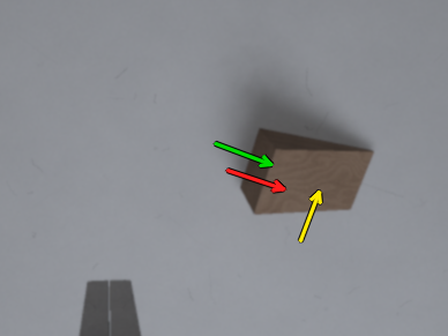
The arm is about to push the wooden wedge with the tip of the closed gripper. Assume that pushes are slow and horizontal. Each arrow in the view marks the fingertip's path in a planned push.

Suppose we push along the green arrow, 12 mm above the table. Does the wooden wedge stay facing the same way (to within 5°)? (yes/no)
yes
